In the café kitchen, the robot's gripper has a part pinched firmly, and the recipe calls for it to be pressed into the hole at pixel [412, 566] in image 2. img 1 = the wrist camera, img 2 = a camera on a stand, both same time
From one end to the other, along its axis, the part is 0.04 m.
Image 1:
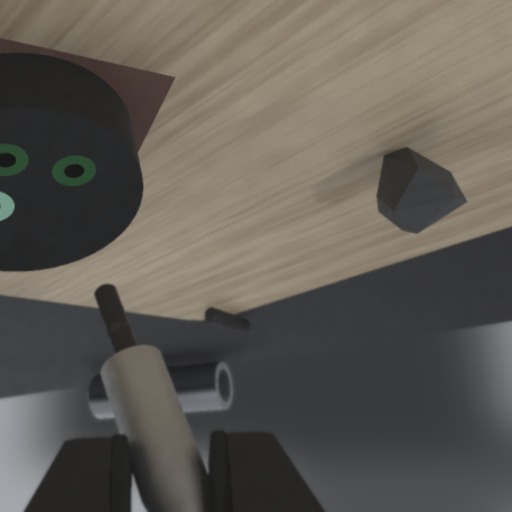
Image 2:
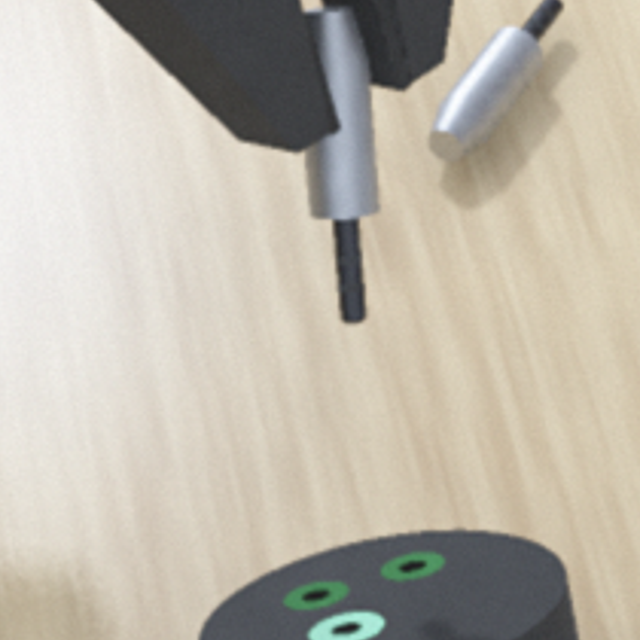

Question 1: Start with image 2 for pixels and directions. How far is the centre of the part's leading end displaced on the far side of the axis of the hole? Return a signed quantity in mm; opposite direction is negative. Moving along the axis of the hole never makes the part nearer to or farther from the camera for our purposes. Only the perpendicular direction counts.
6

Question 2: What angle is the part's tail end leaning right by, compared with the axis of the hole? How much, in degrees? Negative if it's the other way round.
6

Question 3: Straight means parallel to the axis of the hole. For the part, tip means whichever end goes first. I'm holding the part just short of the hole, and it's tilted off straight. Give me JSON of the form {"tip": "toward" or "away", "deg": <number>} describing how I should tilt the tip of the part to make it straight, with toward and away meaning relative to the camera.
{"tip": "away", "deg": 8}

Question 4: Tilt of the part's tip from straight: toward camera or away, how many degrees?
Toward, 8°

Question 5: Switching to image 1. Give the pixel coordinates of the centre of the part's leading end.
[104, 288]

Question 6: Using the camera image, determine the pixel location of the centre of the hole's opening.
[74, 170]

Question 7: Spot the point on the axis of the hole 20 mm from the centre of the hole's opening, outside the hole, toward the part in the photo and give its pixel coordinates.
[83, 255]

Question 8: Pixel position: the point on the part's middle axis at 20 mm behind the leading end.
[144, 401]

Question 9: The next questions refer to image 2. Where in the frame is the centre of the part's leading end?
[353, 322]

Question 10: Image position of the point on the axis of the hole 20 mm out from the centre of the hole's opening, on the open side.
[383, 421]

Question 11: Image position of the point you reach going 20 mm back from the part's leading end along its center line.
[341, 165]

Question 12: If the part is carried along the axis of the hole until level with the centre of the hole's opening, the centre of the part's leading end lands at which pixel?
[399, 550]

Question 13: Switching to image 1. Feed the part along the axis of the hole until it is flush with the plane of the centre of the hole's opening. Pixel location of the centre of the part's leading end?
[85, 147]

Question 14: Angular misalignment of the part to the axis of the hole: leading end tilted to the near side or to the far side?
Far side

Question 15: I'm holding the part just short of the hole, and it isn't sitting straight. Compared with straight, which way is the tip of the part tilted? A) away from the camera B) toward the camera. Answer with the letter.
A

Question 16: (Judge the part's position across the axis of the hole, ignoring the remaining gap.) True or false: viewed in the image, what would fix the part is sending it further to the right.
False

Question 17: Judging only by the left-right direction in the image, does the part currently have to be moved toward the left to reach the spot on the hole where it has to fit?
Yes
